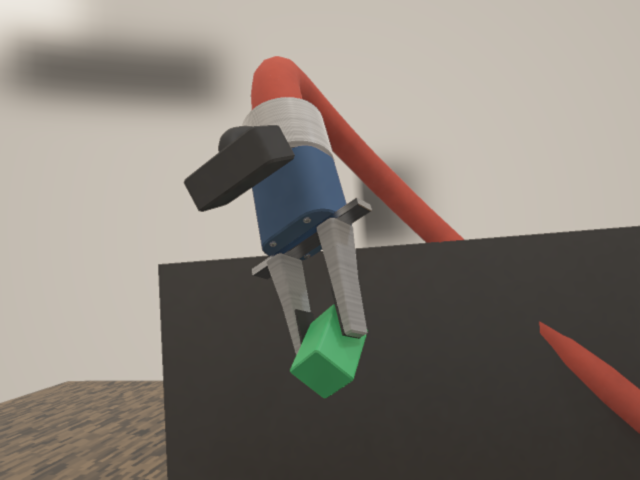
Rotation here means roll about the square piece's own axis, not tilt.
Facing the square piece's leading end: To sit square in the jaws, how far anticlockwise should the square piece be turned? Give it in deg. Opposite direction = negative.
-10.4
